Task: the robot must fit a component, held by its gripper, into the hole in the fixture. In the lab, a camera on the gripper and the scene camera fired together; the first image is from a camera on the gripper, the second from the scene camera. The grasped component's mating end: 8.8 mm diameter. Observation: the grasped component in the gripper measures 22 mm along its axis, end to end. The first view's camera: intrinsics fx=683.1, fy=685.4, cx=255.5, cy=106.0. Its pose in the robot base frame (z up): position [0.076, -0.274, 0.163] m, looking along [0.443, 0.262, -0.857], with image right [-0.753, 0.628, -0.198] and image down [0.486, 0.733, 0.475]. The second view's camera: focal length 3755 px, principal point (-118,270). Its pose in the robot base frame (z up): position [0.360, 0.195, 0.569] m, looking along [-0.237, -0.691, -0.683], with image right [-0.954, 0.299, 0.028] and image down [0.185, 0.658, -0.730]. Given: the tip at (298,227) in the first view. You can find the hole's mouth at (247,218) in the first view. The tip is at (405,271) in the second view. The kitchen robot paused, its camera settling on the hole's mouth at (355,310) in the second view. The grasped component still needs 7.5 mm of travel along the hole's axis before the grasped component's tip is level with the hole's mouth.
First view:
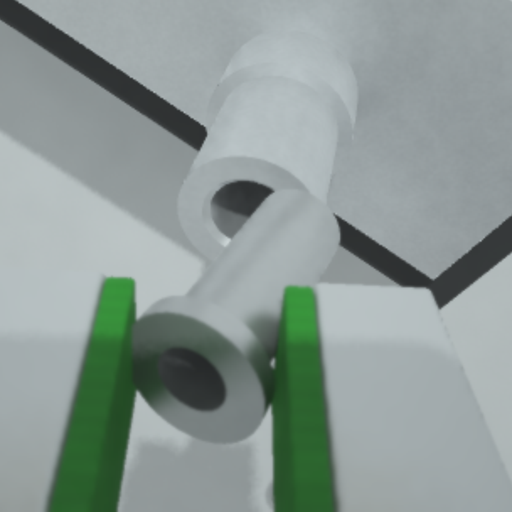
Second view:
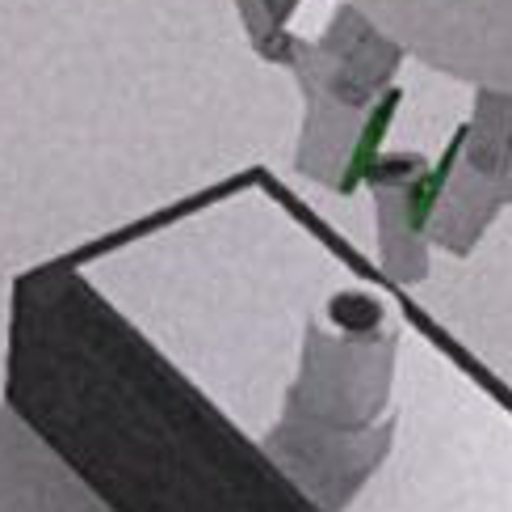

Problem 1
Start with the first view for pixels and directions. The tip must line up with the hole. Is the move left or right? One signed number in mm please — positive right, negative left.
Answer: -5.5
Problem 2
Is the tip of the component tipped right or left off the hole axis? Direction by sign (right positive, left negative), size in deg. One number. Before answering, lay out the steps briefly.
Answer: Tip at (298,227)
20 mm back along its center line: (204,361)
If it were straight, that would be at (260,392)
The difference has a component of 62.6 px left
At about 13.1 px/mm, that's 62.6 / 13.1 = 4.8 mm
Its tail end leans asin(4.8 / 20) = 14° that way, so its tip points right
=> 14
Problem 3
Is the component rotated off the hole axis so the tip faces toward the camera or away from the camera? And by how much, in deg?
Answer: Away, 2°
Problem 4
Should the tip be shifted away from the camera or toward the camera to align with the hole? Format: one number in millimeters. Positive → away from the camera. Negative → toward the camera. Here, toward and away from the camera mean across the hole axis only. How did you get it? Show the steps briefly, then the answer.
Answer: The first view: tip at (298,227), hole at (247,218)
The second view: tip at (405,271), hole at (355,310)
Let g be the gap along the axis, d the offset away from the first view's camera, and s the offset to the right in the first view
s ≈ 5.5 mm
In the first view it looks -0.8 mm out along the axis: 0.64 g + 0.77 d - 0.04 s = -0.8
In the second view it looks 8.4 mm out along the axis: 0.73 g - 0.63 d - 0.27 s = 8.4
Solving: g = 7.5 mm, d = -7.0 mm
=> 7.0
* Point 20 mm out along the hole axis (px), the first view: (202,353)
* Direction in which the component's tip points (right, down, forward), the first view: [0.41, -0.36, 0.84]
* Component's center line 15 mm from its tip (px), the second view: (399,201)
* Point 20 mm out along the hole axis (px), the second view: (368,228)
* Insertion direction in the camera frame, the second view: [-0.03, 0.73, 0.68]
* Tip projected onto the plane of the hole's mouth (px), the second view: (400,301)
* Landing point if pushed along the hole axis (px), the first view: (308,185)
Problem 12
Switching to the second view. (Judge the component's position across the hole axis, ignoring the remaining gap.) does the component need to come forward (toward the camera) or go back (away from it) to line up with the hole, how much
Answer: forward, 4.3 mm
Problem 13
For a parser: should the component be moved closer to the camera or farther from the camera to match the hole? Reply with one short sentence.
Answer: It should be moved closer to the camera.
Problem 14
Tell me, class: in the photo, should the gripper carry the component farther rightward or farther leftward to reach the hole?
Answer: It should carry it farther leftward.
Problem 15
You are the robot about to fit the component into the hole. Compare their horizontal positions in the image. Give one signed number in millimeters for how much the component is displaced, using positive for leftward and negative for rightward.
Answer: -7.8 mm
